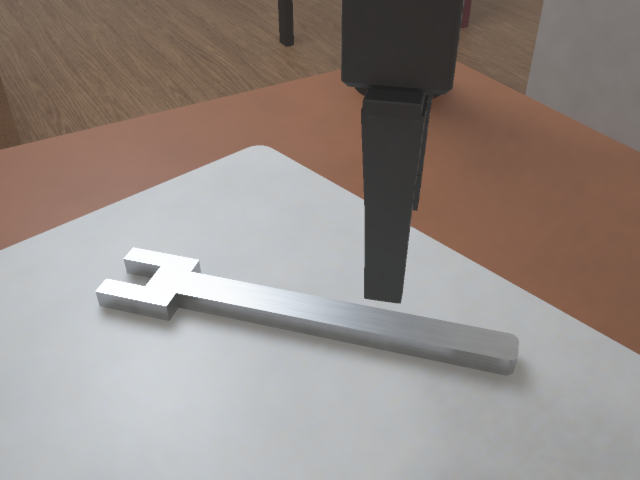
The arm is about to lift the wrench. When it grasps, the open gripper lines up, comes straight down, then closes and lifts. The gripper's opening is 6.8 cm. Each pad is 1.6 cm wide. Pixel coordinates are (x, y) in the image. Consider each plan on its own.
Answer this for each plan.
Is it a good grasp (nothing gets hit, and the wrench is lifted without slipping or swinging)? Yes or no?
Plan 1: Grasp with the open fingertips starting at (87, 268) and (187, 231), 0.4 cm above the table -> No
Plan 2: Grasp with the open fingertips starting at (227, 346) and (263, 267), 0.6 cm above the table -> Yes
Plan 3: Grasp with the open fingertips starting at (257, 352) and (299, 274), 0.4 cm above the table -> Yes
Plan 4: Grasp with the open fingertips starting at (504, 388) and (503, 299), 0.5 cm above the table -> No
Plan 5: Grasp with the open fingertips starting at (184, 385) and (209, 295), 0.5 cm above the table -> No
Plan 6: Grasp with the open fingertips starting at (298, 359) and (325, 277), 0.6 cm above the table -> Yes
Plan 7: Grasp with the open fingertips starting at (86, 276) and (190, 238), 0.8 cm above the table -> No
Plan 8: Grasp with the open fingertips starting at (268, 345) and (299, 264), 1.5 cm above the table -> No
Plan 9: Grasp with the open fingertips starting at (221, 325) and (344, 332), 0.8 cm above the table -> No
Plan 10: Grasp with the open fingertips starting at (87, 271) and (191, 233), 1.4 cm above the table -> No
